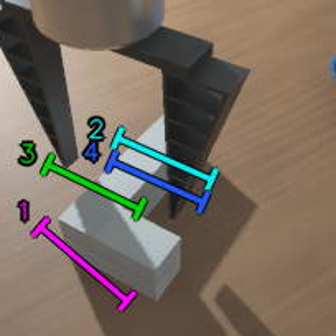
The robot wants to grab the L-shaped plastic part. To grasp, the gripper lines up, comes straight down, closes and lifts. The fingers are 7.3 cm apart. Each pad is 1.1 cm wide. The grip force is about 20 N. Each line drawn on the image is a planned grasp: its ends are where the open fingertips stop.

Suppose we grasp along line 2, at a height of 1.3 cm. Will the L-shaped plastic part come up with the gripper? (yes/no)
yes
